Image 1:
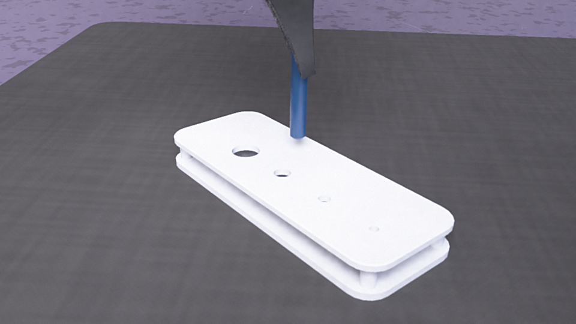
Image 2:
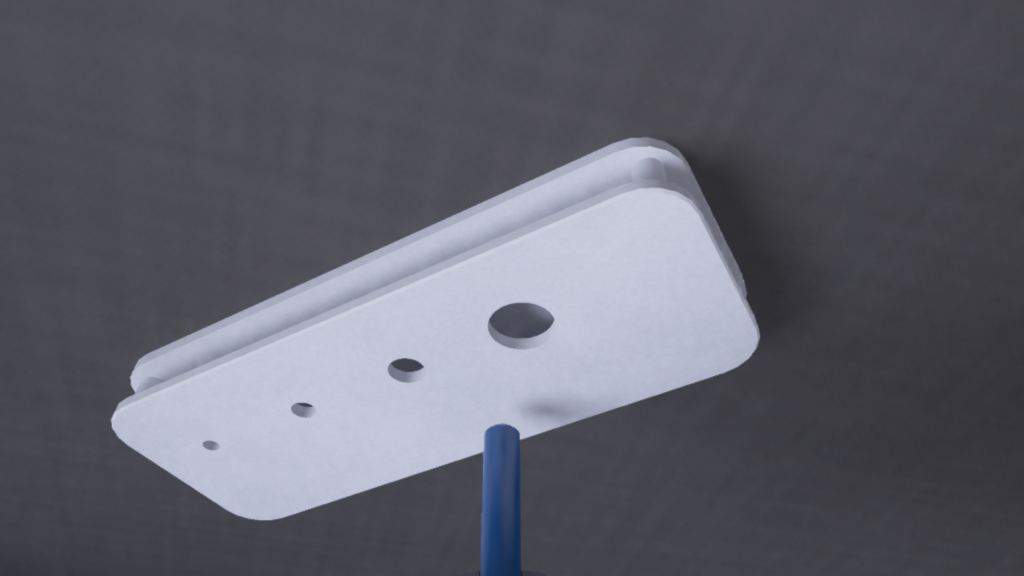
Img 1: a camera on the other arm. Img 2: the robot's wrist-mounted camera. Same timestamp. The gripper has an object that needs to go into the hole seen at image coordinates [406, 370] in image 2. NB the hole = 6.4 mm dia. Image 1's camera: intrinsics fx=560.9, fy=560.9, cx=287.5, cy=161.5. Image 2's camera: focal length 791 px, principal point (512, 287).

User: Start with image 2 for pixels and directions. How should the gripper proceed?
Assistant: Shift the object 16.9 mm to the left and 7.2 mm toward the viewer. Then slide it straight in.
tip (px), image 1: (297, 137)
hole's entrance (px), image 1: (282, 173)
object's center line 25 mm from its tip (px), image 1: (299, 74)
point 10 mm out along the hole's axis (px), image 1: (282, 148)
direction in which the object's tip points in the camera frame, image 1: [-0.02, 0.88, 0.47]
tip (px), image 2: (502, 430)
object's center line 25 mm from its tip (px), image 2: (500, 569)
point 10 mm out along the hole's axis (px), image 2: (400, 418)
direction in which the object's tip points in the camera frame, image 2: [0.00, -0.69, 0.72]
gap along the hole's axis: 6.0 mm
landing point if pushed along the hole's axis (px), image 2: (502, 402)
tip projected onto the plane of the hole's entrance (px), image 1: (297, 151)
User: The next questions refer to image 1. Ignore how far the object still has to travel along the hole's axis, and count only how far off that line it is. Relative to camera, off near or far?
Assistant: Far
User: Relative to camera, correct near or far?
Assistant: Near
